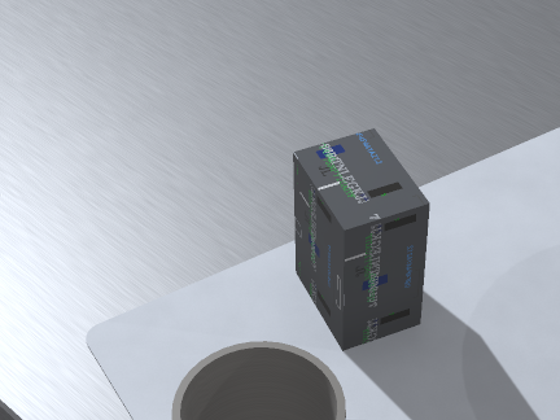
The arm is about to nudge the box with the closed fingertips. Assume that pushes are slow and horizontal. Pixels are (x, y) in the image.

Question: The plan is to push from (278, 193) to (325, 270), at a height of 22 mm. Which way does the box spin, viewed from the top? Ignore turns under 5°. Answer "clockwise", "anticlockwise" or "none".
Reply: anticlockwise
